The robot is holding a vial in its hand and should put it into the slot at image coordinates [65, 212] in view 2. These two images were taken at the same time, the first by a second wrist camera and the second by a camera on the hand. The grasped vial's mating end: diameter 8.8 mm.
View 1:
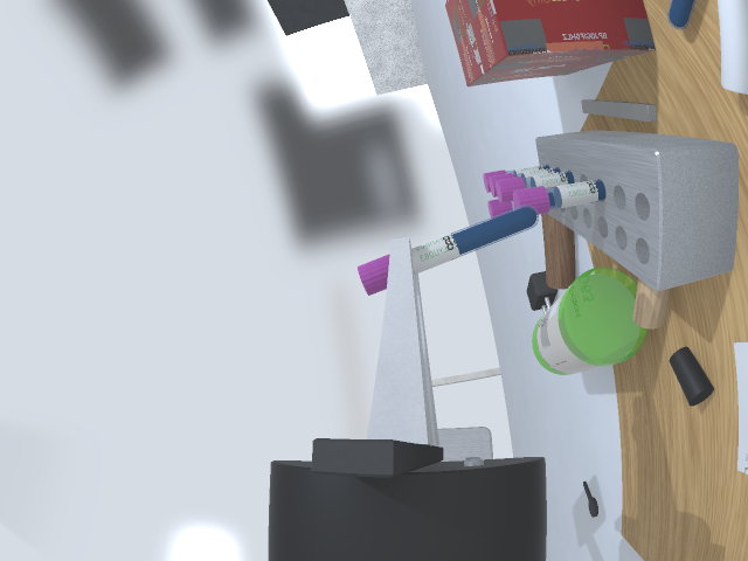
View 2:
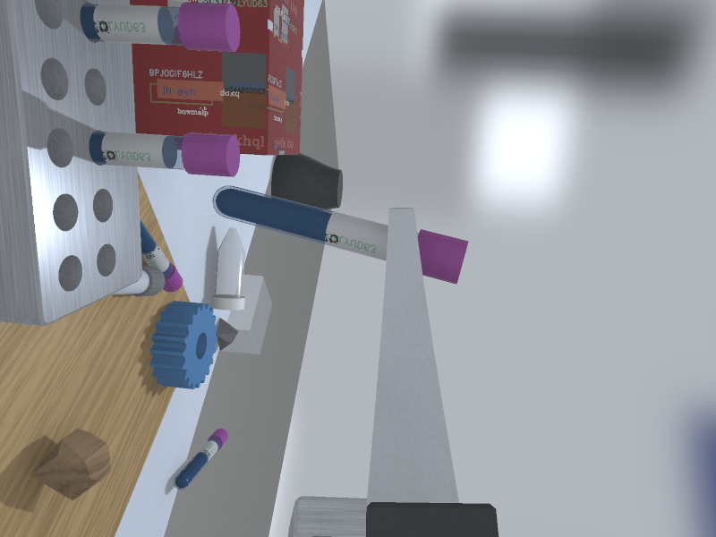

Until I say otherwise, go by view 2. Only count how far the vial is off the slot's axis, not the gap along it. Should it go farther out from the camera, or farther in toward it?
Farther in toward the camera, 13.3 mm.
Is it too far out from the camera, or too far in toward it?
Too far out from the camera, 13.3 mm.
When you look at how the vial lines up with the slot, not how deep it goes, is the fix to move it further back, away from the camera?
No
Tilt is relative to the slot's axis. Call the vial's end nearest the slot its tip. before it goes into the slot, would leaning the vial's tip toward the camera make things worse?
no
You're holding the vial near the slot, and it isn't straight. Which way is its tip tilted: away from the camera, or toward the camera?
away
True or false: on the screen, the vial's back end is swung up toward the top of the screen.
False
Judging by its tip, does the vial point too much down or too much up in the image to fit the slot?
up
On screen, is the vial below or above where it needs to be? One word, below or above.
above
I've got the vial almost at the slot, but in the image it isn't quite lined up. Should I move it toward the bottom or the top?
bottom
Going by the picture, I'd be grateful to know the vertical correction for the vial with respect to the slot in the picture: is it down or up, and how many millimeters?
Down, 6.5 mm
